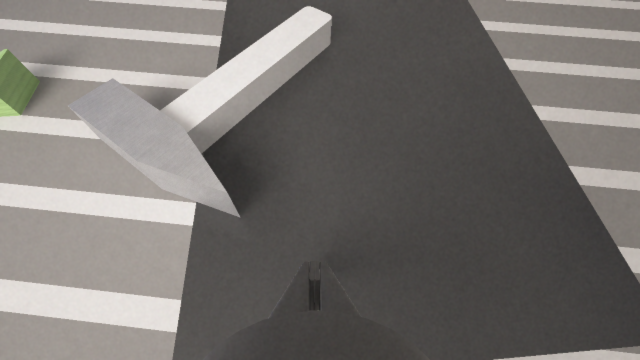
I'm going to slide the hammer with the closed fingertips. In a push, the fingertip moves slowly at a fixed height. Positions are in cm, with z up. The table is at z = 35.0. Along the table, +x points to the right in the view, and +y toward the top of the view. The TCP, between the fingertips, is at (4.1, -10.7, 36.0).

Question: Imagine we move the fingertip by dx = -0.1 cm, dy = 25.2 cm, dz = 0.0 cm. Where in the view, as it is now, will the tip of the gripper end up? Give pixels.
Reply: (316, 5)

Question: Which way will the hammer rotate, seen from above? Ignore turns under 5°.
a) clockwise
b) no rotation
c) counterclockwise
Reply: c
